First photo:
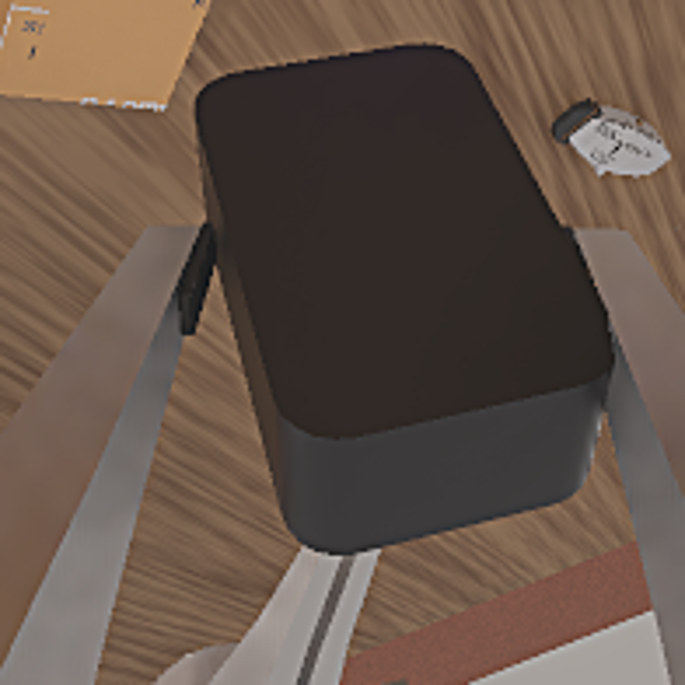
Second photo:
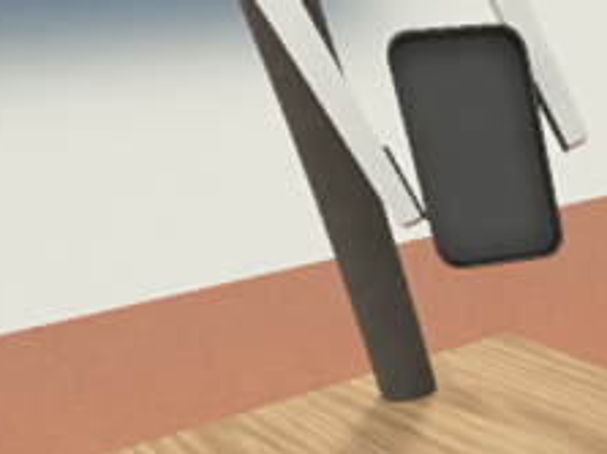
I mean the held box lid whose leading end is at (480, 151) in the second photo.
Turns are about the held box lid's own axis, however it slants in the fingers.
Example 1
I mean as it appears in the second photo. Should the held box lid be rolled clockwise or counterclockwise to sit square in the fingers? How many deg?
counterclockwise, 16.7°
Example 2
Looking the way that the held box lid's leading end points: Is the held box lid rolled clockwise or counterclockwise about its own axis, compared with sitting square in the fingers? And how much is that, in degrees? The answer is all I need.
counterclockwise, 16.7°
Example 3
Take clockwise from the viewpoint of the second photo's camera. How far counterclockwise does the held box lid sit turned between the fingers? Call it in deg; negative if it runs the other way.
-16.7
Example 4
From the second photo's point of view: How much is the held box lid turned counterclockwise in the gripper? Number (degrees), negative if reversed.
-16.7
